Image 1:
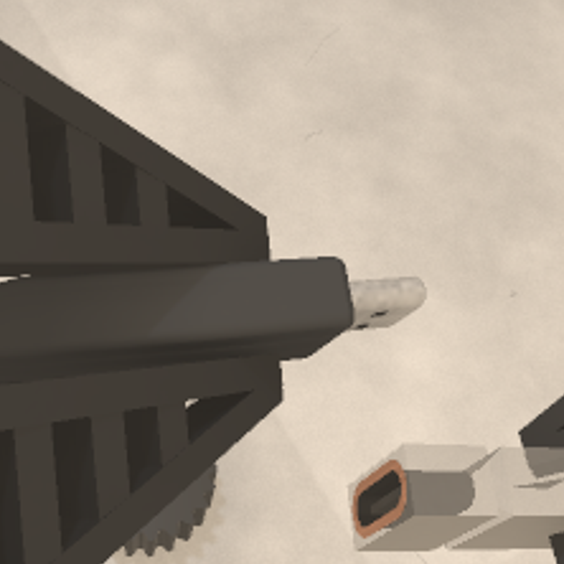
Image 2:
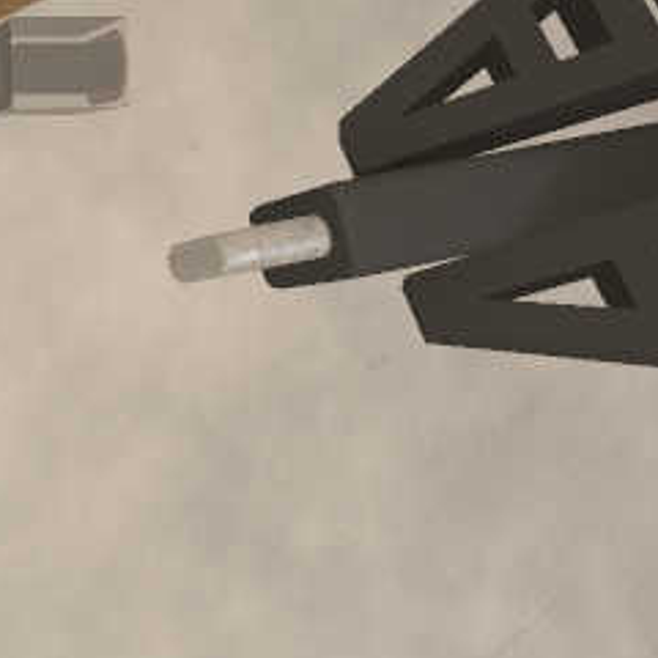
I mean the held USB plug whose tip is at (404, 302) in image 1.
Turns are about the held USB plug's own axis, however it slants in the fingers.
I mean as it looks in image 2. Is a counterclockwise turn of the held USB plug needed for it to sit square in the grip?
Yes

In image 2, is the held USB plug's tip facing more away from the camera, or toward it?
Toward

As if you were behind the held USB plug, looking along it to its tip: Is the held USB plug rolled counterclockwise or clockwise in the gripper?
Counterclockwise
